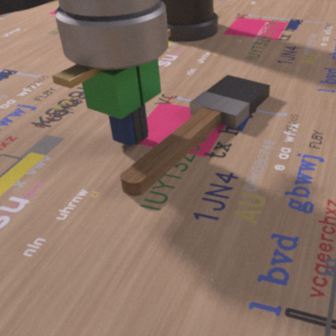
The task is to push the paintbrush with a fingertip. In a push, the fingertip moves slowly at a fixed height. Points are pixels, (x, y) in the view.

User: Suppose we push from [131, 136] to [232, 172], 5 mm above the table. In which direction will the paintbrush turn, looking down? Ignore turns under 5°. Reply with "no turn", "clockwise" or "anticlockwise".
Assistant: anticlockwise
